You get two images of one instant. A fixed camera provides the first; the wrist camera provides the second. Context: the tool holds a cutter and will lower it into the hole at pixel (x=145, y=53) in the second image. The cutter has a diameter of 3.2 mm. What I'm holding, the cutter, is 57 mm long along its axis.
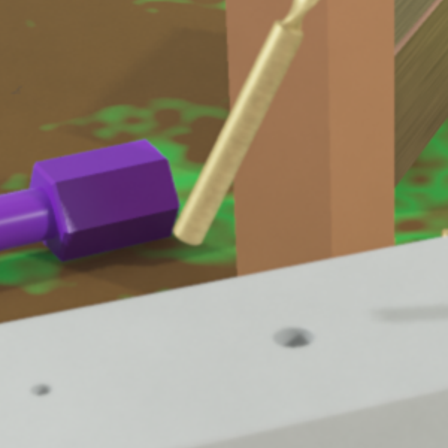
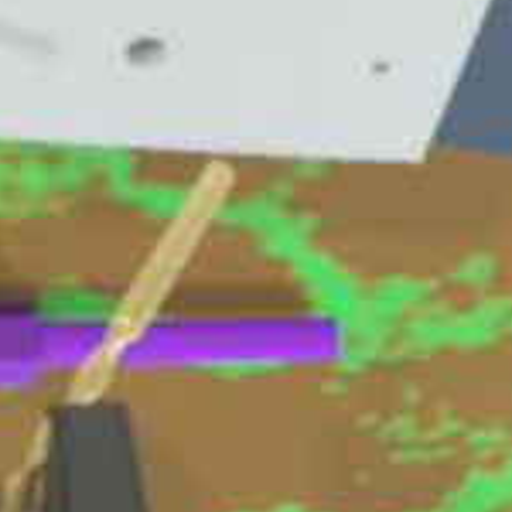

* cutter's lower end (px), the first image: (186, 238)
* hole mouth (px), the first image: (293, 336)
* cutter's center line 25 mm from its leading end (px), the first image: (287, 31)
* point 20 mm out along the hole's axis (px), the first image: (289, 169)
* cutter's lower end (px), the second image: (221, 171)
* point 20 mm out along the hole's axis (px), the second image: (160, 188)
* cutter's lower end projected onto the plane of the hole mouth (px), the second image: (211, 105)
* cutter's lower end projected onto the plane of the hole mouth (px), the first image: (190, 321)
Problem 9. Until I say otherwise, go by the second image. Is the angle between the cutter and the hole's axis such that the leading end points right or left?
right
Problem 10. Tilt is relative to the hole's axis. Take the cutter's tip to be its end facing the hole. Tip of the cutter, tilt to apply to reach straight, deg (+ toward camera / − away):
10°
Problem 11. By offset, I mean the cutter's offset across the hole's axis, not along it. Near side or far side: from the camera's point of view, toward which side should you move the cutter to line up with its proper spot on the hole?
Near side
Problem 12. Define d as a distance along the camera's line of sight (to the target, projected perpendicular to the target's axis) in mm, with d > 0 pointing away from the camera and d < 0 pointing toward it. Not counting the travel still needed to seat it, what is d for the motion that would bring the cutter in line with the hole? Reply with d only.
-9.7
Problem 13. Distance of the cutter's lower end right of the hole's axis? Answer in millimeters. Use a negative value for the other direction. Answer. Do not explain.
6.6
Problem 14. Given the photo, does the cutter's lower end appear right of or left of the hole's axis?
right
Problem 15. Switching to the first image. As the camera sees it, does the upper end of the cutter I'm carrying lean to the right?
Yes
